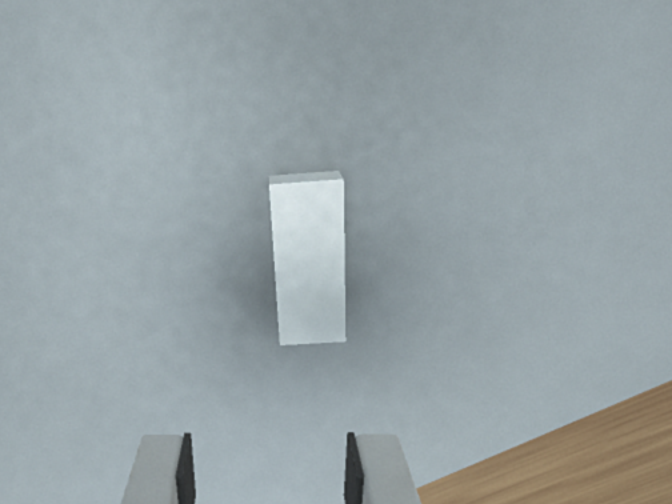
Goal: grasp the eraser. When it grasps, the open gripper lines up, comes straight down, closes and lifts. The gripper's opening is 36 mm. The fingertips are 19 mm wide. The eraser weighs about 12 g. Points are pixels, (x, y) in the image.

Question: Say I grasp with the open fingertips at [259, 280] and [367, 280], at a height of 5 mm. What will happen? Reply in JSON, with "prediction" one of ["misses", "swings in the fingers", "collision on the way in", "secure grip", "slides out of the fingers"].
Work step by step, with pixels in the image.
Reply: Way in: clear.
The fingers overlap it by 7 mm from their tips.
Width at the pads: 22 mm
Once gripped, the pads press on it head-on.
Weight: about 12 g
Center of mass: [308, 260], 7 mm horizontally from the middle of where it's gripped
The pads can hold that.
Answer: {"prediction": "secure grip"}
